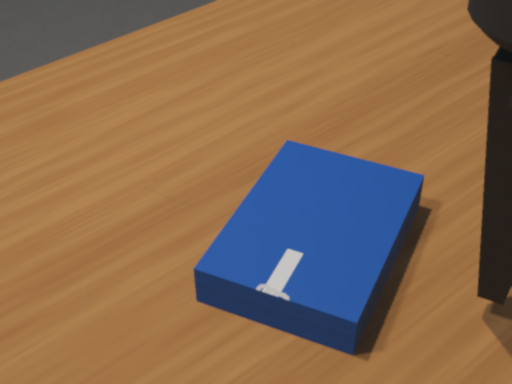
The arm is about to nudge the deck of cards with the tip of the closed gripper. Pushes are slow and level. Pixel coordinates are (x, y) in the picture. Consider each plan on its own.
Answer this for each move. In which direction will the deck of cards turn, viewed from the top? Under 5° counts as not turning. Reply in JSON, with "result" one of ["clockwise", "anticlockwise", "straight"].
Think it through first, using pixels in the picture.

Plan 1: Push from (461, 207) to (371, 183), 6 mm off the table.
Center of mass: (316, 235)
Looking along the push, its line passes 44 mm right of the center of mass.
Pushing on the right turns it counterclockwise.
Answer: {"result": "anticlockwise"}

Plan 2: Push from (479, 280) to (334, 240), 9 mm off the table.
Center of mass: (316, 235)
The line of the push goes through the center of mass.
That leaves almost no lever to turn it.
Answer: {"result": "straight"}

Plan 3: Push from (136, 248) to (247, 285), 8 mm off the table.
Center of mass: (316, 235)
Looking along the push, its line passes 35 mm right of the center of mass.
Pushing on the right turns it counterclockwise.
Answer: {"result": "anticlockwise"}

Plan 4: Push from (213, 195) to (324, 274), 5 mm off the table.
Center of mass: (316, 235)
Looking along the push, its line passes 11 mm right of the center of mass.
Pushing on the right turns it counterclockwise.
Answer: {"result": "anticlockwise"}

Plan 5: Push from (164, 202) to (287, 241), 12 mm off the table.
Center of mass: (316, 235)
Looking along the push, its line passes 11 mm right of the center of mass.
Pushing on the right turns it counterclockwise.
Answer: {"result": "anticlockwise"}
